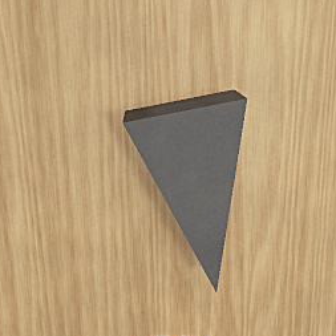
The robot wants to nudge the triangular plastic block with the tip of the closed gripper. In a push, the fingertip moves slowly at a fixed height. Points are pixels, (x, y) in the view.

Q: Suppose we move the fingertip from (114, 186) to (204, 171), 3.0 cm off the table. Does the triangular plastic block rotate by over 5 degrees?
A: No.
